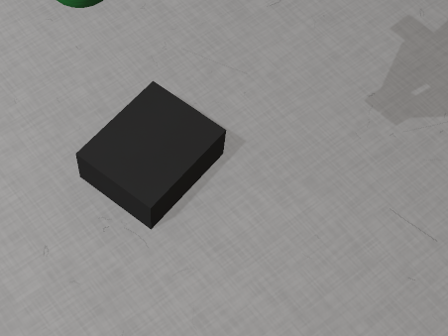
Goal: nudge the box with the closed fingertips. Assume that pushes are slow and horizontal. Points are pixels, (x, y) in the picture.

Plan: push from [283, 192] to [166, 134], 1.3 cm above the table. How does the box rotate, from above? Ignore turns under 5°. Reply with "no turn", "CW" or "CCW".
CCW
